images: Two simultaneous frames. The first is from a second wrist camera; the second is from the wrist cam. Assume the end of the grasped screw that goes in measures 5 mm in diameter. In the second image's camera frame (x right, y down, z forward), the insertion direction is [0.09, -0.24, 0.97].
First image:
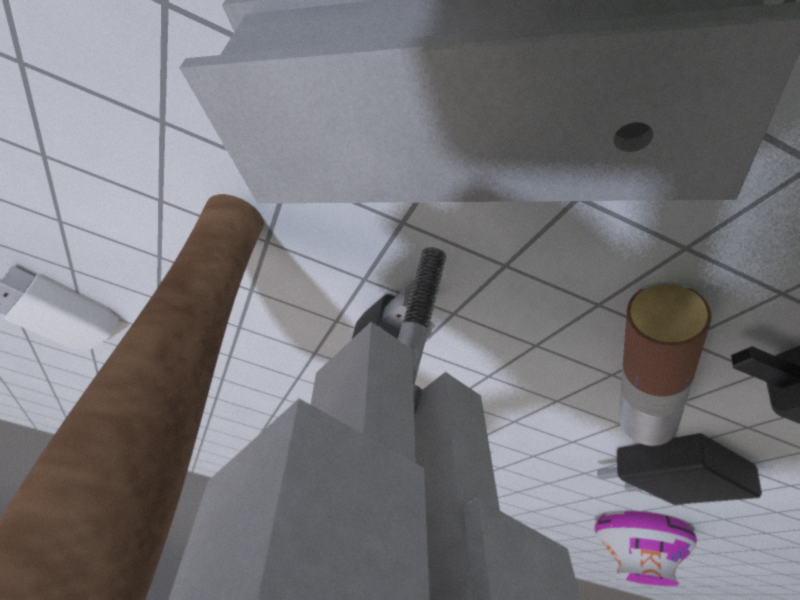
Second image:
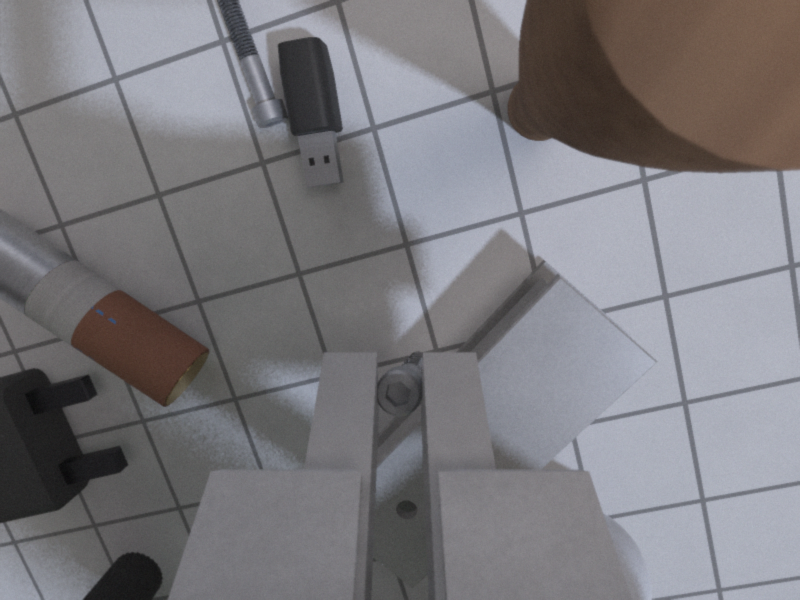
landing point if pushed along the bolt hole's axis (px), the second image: (418, 357)
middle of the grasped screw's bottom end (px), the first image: (434, 253)
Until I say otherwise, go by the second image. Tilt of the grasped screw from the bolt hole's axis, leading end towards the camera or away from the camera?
away
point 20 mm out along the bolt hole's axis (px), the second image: (398, 569)
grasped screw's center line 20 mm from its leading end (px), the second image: (406, 380)
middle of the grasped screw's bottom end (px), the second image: (418, 362)
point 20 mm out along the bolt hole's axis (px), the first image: (641, 246)
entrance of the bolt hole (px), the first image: (633, 137)
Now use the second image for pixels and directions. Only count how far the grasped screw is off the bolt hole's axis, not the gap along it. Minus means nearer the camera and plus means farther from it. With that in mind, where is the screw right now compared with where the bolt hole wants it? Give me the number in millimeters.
-39.3 mm
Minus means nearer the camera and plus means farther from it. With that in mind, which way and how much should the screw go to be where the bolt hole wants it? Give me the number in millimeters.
+39.3 mm
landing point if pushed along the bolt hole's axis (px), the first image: (436, 241)
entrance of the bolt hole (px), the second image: (406, 509)
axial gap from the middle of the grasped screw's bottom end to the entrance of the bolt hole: 2.8 mm
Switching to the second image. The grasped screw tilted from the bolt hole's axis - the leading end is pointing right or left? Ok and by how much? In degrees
4 degrees right
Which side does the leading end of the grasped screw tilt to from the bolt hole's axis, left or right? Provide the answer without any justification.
right
